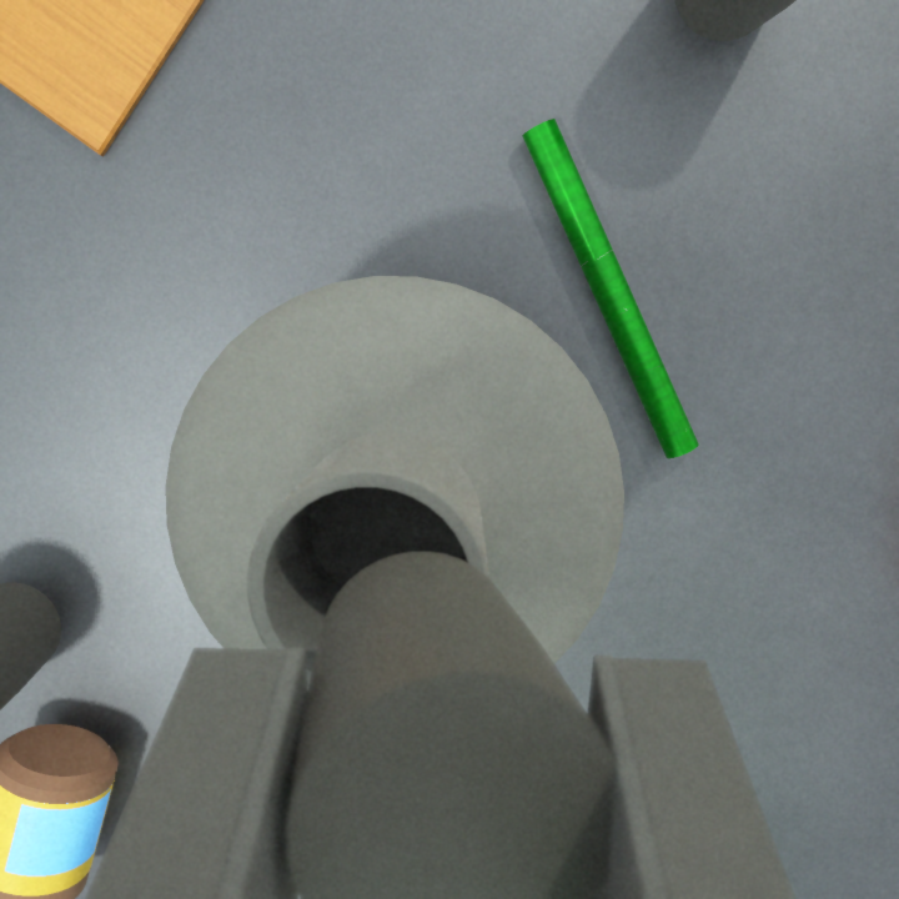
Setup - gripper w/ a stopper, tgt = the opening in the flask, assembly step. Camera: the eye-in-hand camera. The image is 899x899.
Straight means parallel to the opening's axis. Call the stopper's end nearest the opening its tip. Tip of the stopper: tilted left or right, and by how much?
Left by 8°

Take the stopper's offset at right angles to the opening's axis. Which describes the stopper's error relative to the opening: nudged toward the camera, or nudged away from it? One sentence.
It's nudged away from the camera.

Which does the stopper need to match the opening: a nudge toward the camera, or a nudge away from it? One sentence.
It needs a nudge toward the camera.

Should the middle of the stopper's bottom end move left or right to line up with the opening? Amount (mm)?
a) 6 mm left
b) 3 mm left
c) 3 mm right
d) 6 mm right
a

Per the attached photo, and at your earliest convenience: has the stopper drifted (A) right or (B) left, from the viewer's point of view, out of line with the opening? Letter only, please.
A

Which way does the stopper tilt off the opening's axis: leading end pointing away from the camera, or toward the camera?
toward

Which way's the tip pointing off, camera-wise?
Toward the camera.

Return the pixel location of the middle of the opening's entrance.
(367, 589)

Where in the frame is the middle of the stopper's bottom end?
(418, 644)

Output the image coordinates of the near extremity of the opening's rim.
(389, 489)

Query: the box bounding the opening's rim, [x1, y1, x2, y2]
[264, 487, 471, 688]

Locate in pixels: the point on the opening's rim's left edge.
(265, 567)

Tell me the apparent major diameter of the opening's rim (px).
209 px

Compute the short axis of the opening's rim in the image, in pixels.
200 px

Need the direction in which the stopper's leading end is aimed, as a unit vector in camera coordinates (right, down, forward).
[-0.13, -0.21, 0.97]

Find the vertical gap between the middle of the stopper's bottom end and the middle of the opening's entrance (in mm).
6 mm

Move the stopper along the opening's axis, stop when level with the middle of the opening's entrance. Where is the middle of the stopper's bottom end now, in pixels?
(420, 625)
